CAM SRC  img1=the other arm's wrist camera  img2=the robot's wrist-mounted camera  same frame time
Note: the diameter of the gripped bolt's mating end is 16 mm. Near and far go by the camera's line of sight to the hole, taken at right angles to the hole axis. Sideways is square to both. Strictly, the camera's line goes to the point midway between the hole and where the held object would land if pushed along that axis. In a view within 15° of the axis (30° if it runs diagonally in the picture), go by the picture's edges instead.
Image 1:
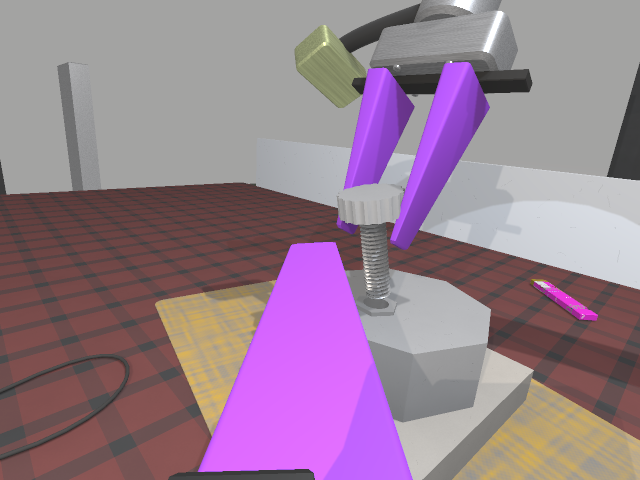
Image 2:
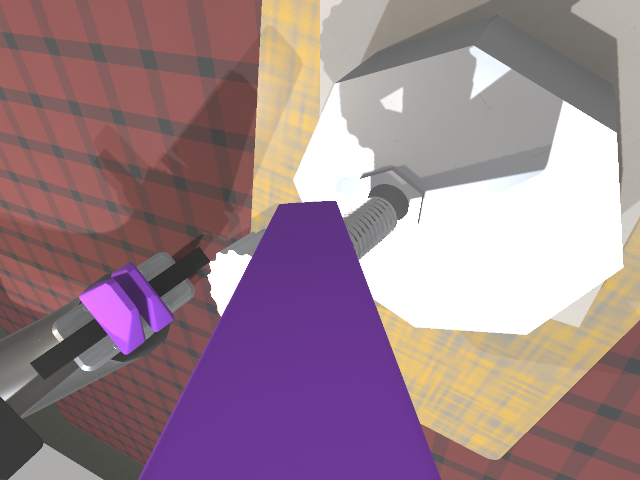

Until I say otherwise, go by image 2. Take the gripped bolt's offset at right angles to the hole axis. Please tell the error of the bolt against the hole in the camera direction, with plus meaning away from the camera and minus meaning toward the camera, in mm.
+1 mm
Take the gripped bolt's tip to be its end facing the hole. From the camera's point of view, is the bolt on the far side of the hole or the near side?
The far side
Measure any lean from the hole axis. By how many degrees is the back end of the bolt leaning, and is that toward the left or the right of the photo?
12°, toward the left.
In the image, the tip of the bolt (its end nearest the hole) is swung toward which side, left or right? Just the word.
right
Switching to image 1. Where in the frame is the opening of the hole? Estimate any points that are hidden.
(376, 302)
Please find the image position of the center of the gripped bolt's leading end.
(378, 293)
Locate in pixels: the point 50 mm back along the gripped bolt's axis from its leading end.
(372, 218)
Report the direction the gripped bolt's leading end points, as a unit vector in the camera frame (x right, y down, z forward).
[0.12, 0.92, 0.36]
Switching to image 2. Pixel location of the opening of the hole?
(387, 203)
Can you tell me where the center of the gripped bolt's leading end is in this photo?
(379, 215)
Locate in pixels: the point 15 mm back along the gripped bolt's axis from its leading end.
(357, 232)
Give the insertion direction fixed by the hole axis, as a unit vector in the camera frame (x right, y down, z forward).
[0.44, -0.56, 0.70]
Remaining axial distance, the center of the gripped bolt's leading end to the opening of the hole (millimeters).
7 mm
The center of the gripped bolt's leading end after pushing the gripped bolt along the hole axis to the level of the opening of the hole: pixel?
(386, 205)
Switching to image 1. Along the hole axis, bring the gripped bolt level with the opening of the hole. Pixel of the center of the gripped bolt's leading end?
(376, 303)
